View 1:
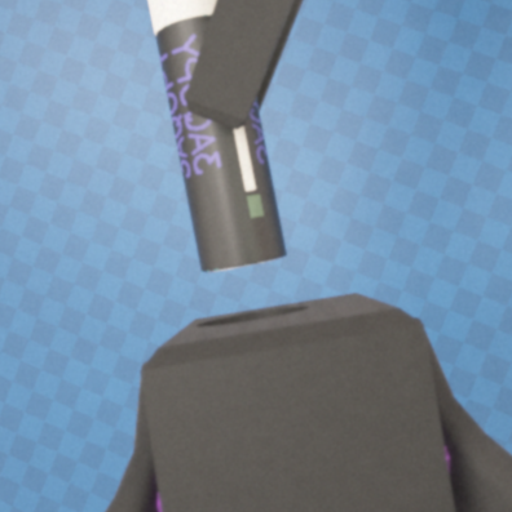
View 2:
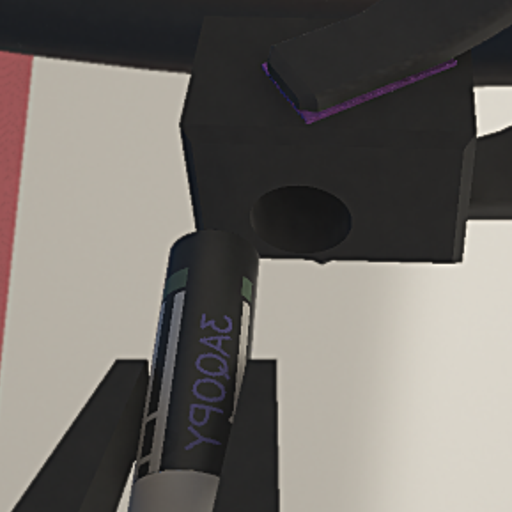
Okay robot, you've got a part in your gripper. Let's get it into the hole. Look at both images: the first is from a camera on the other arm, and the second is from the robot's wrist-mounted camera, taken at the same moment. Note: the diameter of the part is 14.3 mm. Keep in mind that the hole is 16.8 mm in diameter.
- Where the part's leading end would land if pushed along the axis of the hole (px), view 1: (251, 310)
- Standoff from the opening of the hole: 7.5 mm

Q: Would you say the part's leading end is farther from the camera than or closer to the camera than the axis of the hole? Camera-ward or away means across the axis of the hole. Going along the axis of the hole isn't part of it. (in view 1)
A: Farther

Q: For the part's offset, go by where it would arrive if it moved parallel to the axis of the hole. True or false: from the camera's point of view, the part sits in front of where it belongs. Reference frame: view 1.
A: False
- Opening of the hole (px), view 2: (301, 220)
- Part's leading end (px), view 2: (214, 256)
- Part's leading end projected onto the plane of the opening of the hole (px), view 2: (221, 220)
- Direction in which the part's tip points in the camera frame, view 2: [0.00, -0.70, 0.72]
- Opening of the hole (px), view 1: (252, 316)
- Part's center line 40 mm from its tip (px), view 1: (198, 25)

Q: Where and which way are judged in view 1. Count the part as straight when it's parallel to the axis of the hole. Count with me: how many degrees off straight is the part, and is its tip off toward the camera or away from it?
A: 2 degrees, away from the camera.

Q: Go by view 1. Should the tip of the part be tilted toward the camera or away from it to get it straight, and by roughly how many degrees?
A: Toward the camera, 2°

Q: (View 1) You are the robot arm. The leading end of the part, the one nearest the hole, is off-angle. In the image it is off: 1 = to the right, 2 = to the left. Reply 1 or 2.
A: 1

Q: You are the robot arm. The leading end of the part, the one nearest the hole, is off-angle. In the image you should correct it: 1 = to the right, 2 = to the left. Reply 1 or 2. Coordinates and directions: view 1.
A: 2
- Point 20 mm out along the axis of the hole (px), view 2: (291, 321)
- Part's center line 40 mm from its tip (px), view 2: (184, 500)
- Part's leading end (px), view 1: (244, 265)
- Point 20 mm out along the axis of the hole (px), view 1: (231, 181)
